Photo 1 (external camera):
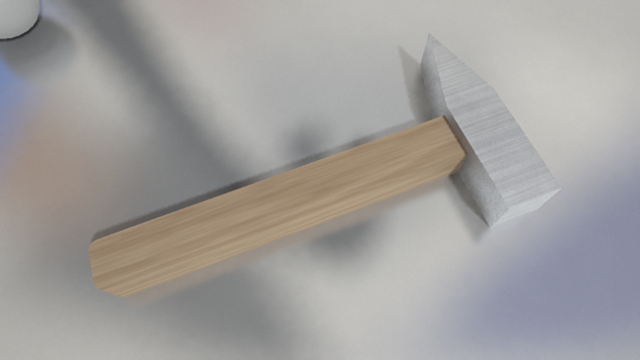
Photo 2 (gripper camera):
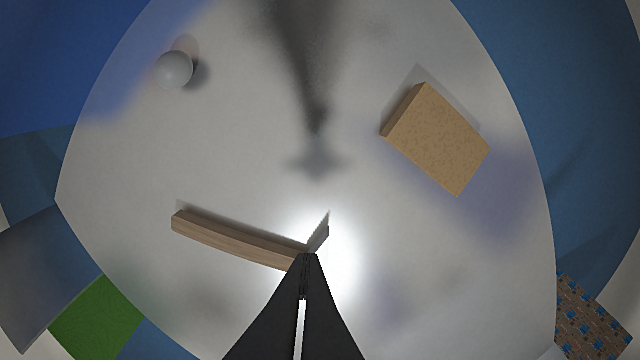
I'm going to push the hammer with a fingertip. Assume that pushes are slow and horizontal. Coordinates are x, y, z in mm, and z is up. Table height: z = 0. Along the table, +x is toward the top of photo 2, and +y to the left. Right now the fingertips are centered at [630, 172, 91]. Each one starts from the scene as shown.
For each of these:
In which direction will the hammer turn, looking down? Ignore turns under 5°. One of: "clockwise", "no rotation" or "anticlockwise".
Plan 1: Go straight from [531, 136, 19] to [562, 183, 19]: no rotation
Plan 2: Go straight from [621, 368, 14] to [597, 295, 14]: no rotation
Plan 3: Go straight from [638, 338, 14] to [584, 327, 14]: anticlockwise
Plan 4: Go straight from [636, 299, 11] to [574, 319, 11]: anticlockwise
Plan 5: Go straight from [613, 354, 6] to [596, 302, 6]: no rotation
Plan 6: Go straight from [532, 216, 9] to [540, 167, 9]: anticlockwise
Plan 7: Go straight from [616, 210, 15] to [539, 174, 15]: anticlockwise
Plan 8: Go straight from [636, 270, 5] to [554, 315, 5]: anticlockwise
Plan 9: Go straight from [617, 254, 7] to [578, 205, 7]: anticlockwise
